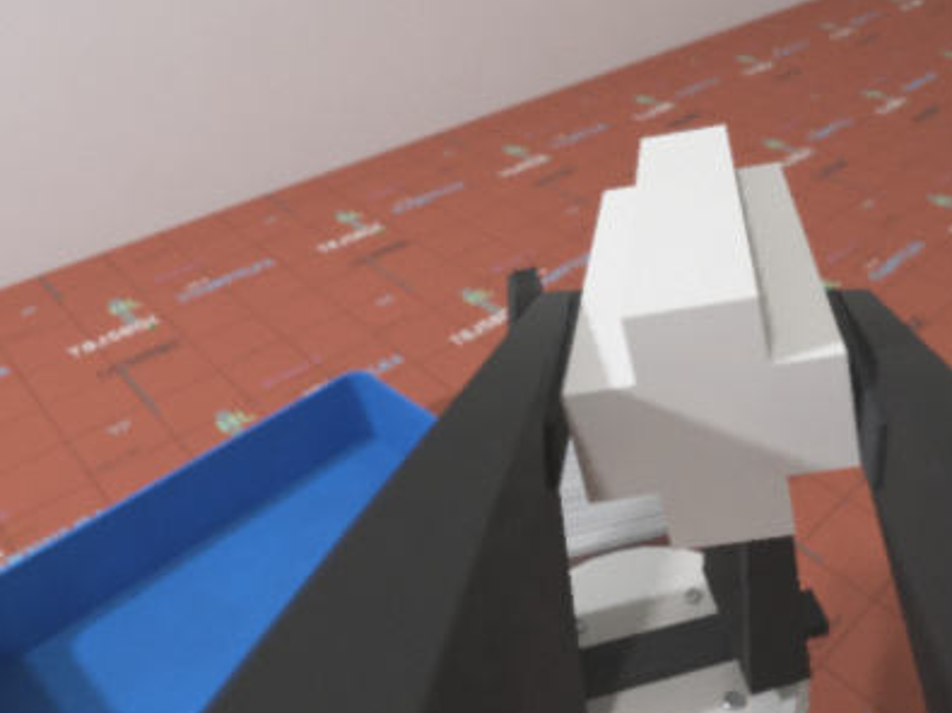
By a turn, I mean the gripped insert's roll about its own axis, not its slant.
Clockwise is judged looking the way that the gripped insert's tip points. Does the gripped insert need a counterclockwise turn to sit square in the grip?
no
